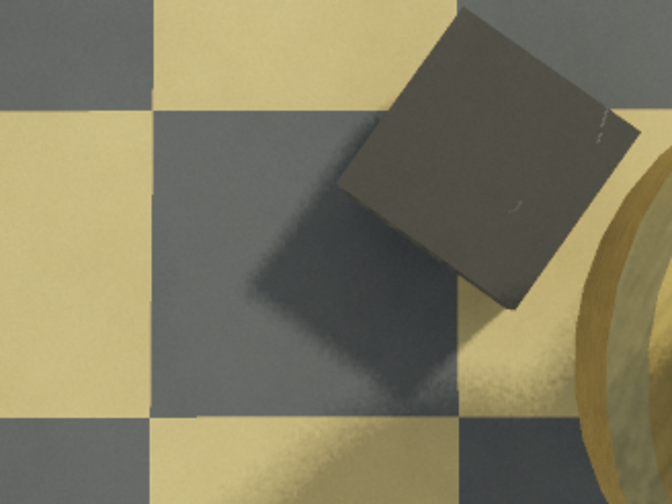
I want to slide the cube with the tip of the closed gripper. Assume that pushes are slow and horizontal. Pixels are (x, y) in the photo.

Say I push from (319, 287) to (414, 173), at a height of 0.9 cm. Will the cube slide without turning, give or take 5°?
No
